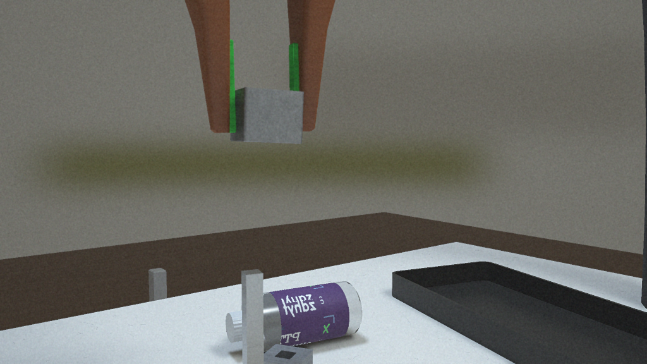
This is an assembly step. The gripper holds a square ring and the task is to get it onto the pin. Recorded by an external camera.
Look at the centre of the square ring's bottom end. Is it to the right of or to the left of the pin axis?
Right
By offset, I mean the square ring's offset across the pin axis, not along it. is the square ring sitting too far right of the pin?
yes
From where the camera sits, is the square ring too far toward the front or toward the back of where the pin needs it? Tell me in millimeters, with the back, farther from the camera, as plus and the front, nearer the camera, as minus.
+11.5 mm
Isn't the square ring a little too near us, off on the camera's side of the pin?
No
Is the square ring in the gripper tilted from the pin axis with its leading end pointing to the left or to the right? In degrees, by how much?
Left, 2°
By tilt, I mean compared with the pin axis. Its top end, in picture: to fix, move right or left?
left
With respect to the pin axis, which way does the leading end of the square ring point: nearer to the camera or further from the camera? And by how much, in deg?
Nearer, 1°
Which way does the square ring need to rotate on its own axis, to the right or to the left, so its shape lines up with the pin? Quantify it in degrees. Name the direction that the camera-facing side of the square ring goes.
Right, 1°
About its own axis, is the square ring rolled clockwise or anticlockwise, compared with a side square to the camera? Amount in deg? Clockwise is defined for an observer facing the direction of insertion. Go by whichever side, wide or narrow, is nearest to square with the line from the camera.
Anticlockwise, 17°
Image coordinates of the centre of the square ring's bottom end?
(265, 142)
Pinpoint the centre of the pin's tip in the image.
(252, 272)
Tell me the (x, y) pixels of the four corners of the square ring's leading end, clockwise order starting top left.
(229, 141), (283, 143), (302, 143), (243, 141)
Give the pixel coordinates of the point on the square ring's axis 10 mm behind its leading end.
(265, 116)
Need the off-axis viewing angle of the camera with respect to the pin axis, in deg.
75°
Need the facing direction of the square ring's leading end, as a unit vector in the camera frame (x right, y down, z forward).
[-0.04, 1.00, 0.07]
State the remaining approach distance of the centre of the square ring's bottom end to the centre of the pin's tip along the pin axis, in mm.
47.6 mm
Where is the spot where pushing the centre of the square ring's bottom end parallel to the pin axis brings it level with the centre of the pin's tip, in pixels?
(266, 264)
